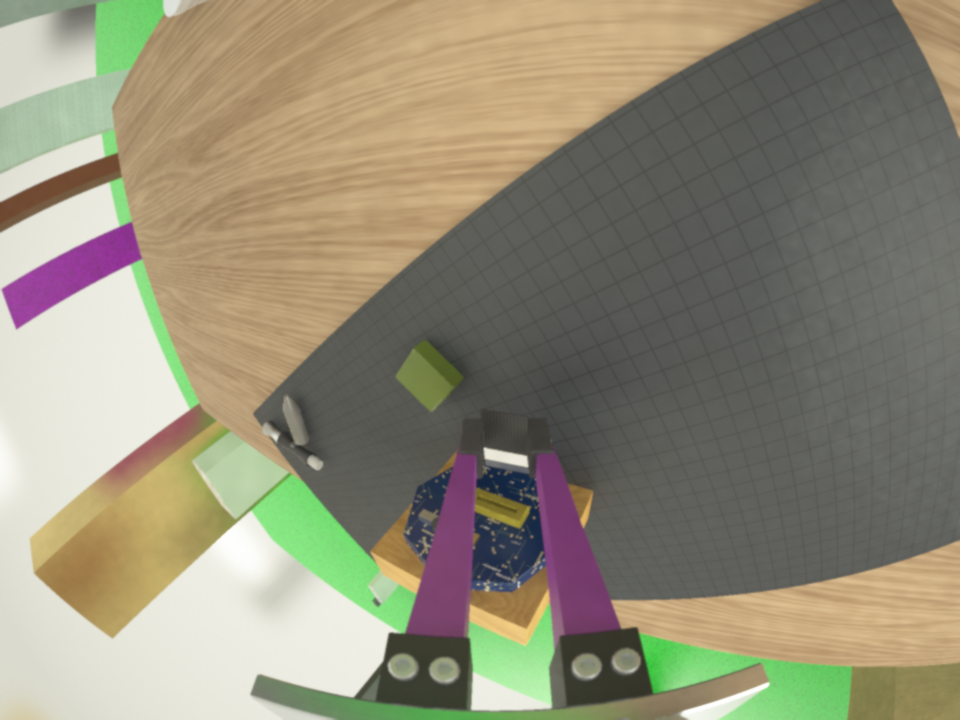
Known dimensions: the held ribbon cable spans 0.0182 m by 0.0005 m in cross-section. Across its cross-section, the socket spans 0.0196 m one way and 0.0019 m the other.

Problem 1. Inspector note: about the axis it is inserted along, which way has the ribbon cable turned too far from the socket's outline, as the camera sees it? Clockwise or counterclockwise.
counterclockwise

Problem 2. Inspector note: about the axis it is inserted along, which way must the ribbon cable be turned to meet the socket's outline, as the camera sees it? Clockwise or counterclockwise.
clockwise

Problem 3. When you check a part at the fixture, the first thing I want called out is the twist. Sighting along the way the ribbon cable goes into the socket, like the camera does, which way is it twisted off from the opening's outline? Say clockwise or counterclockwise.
counterclockwise

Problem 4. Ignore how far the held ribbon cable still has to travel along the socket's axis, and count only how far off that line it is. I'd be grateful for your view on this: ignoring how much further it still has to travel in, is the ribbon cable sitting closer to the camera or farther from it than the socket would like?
farther

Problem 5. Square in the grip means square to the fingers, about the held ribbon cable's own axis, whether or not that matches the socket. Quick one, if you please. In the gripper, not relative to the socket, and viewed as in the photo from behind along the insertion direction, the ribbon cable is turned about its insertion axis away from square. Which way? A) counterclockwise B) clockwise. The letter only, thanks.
B

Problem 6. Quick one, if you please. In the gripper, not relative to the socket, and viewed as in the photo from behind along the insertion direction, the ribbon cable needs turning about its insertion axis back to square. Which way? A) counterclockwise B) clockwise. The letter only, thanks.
A

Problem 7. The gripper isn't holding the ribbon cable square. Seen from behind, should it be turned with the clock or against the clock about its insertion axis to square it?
It should be turned against the clock.

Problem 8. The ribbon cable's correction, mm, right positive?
-5 mm

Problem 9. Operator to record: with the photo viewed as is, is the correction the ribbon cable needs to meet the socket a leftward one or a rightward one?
Leftward

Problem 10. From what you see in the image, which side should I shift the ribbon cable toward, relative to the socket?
The left
